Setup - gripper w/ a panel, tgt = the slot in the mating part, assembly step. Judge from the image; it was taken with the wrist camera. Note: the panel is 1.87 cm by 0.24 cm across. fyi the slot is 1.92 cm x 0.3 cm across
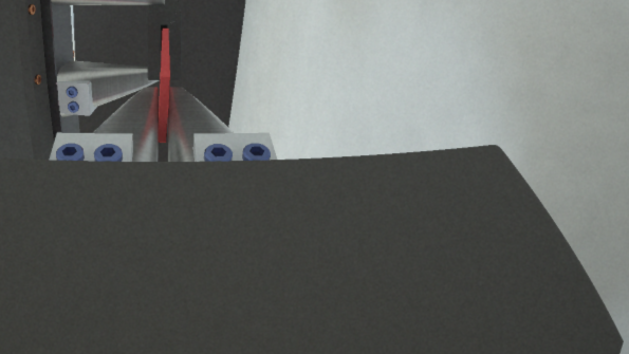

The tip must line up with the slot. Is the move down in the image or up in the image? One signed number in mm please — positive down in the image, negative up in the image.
0.2
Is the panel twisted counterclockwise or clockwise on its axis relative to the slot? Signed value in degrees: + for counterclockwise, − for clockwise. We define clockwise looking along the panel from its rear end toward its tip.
-3
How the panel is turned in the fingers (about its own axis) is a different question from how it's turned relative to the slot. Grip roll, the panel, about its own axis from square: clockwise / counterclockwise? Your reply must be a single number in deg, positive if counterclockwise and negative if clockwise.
-3
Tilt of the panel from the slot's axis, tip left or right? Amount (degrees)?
0°
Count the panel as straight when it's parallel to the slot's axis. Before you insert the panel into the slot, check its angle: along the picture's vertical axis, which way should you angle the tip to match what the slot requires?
Up
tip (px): (164, 50)
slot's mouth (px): (164, 46)
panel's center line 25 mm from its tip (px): (164, 64)
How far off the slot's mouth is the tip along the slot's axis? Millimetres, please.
Unclear from nearly end-on: probably 0 to 11 mm. A side view would help.
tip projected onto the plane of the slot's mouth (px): (164, 46)
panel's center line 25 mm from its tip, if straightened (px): (164, 67)
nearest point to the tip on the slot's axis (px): (164, 50)
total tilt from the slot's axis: 3°
